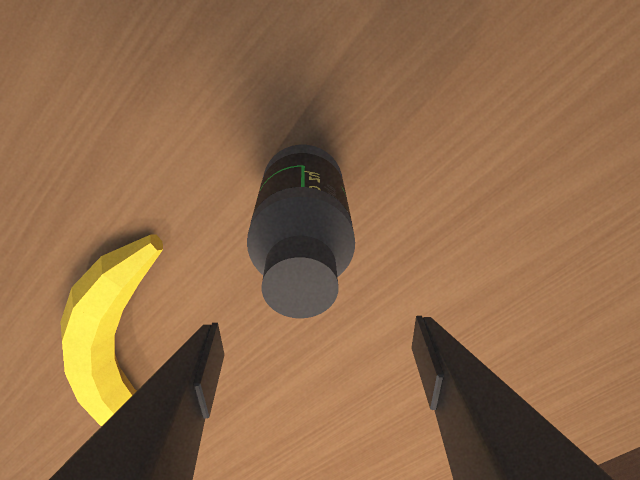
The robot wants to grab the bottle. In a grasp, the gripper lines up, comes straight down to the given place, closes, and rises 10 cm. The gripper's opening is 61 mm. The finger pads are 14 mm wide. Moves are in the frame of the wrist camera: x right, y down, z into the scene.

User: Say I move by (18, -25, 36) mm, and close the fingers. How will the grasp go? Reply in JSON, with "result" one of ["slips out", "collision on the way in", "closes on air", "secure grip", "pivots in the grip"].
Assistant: {"result": "collision on the way in"}

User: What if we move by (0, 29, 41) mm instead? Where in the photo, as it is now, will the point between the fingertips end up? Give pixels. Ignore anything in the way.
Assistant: (318, 378)

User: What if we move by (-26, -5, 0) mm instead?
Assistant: (237, 319)

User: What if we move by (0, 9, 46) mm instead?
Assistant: (318, 329)

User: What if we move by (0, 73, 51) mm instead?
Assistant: (318, 470)
